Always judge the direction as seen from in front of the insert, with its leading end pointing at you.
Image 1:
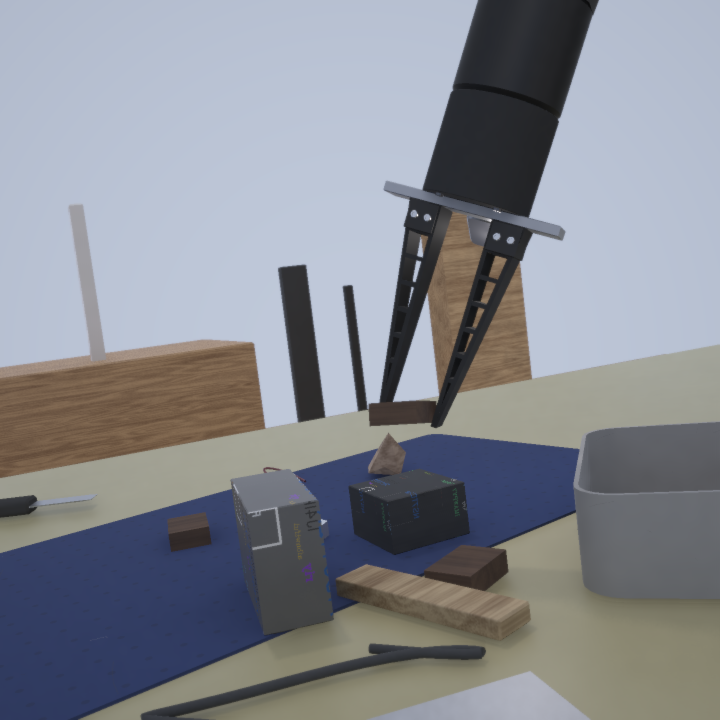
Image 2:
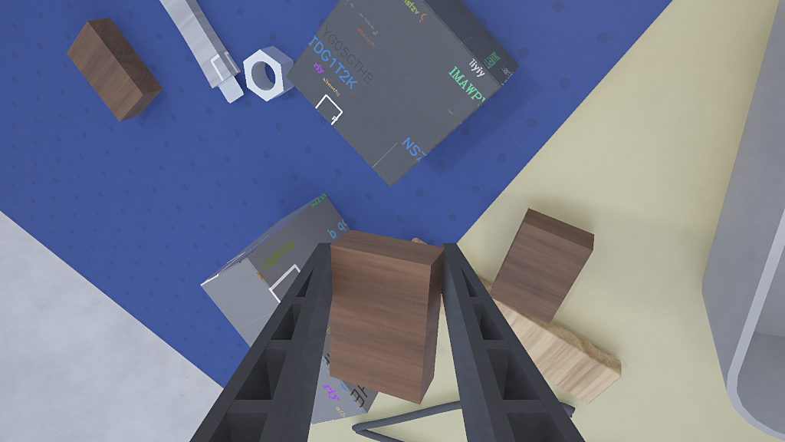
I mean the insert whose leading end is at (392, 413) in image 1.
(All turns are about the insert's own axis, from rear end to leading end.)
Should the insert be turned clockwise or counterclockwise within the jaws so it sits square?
Clockwise
